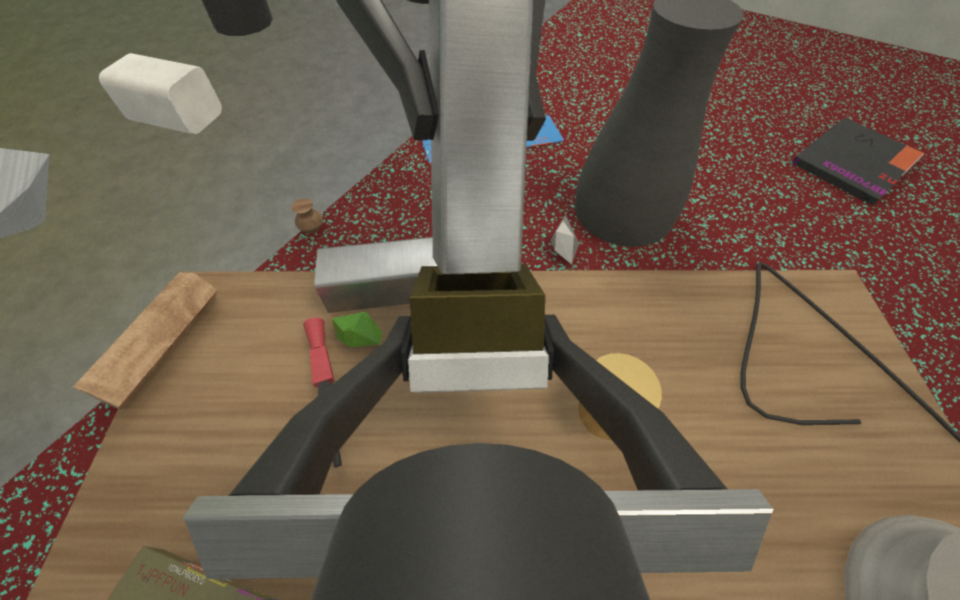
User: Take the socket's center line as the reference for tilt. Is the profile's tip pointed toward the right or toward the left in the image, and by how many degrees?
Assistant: Toward the left, 2°
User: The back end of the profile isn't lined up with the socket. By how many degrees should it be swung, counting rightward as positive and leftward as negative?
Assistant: -2°
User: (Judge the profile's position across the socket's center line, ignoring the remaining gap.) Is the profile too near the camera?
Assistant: No
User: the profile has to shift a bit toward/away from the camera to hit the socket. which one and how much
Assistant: toward, 5.8 mm
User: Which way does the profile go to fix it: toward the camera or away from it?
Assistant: Toward the camera, 5.8 mm.
